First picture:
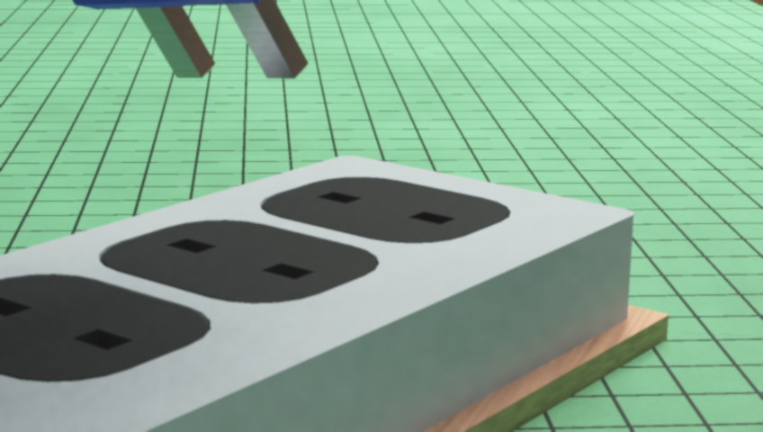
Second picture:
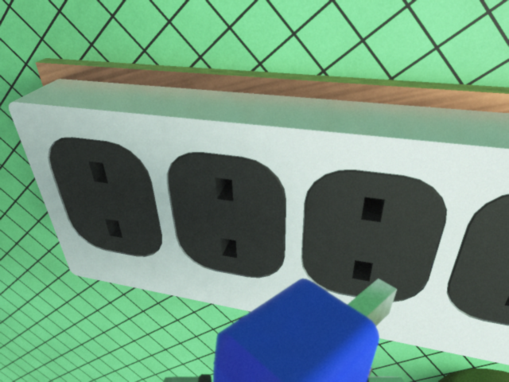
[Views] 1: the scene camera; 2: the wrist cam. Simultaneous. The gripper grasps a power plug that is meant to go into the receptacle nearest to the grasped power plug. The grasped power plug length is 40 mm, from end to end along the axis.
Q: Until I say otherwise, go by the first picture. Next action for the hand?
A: Tilt the power plug's tail end 26.2 deg to the right and 16.8 deg away from the viewer, pivoting on its leading end. Move the power plug 1.0 mm to the left and 2.6 mm toward the viewer. Then guide it straight in.
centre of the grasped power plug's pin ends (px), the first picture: (241, 73)
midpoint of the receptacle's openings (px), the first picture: (238, 258)
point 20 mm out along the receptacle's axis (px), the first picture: (236, 142)
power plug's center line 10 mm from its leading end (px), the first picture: (213, 23)
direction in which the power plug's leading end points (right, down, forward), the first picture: [0.40, 0.75, 0.53]
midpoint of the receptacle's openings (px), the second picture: (367, 242)
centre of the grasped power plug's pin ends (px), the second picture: (373, 334)
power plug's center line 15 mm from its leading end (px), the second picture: (332, 375)
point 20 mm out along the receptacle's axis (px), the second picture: (363, 296)
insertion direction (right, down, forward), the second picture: [0.27, -0.54, 0.80]
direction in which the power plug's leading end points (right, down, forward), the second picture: [0.70, -0.28, 0.65]
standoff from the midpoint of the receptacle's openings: 31.1 mm
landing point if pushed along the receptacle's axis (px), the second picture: (377, 240)
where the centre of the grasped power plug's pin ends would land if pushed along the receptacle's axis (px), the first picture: (244, 253)
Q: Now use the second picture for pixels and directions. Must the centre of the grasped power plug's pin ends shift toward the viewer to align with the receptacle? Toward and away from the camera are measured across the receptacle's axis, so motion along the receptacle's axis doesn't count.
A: no
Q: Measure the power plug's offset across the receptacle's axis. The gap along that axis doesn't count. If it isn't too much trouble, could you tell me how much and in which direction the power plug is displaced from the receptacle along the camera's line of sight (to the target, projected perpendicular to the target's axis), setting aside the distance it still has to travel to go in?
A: 0.8 mm toward the camera
